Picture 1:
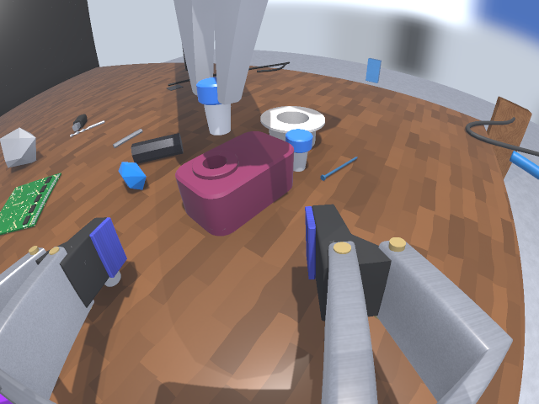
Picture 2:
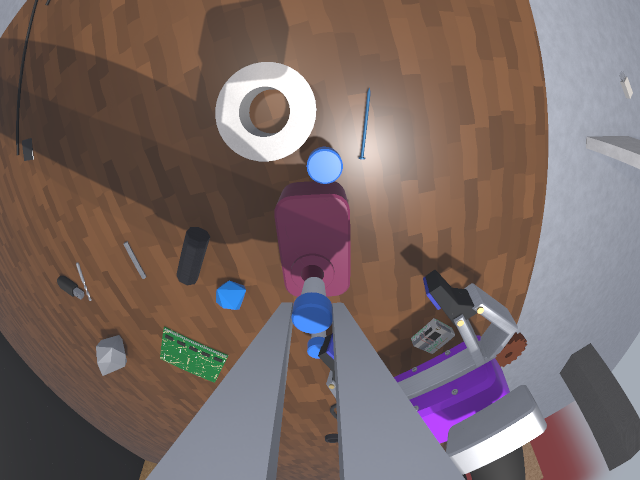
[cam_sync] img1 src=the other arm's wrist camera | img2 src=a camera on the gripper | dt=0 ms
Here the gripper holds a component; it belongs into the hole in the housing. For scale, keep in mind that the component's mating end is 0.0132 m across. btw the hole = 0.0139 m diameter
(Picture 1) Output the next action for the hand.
Shift the component 5.3 mm left and 1.5 mm toward the camera. Then push it straight in.
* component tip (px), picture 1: [220, 130]
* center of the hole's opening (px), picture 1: [214, 161]
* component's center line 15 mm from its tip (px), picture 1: [217, 103]
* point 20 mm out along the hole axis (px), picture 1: [209, 129]
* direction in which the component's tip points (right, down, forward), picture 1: [0.01, 0.77, 0.63]
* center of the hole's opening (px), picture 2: [312, 274]
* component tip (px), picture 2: [314, 285]
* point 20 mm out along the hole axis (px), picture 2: [311, 296]
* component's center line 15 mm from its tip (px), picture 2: [313, 303]
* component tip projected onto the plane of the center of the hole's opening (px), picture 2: [314, 267]
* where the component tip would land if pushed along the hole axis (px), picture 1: [224, 159]

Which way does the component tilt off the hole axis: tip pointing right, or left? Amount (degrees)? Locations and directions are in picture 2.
1° right
